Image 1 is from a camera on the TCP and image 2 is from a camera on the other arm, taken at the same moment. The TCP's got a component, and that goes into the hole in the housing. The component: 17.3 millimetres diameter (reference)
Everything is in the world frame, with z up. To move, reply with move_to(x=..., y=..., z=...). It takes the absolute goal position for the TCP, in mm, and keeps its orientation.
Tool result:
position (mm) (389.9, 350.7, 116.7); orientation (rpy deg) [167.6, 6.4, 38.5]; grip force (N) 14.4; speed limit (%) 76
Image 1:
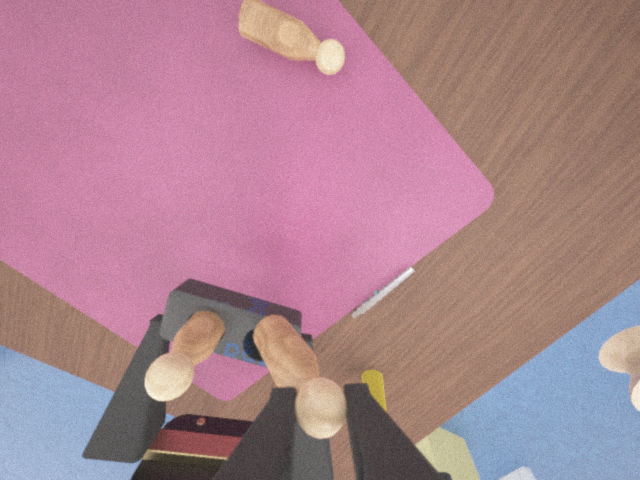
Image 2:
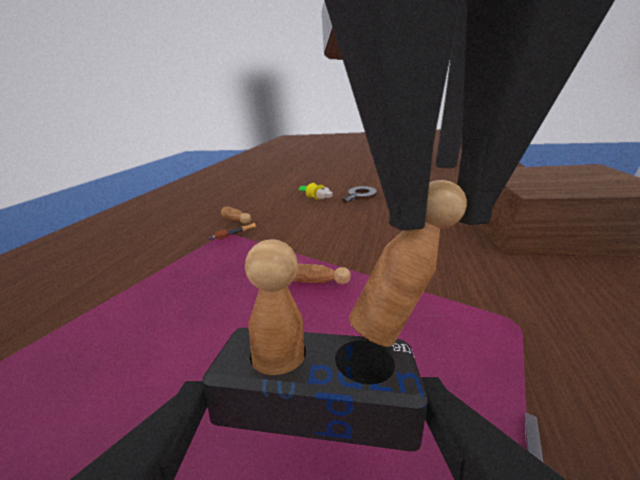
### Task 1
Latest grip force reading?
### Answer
14.4 N
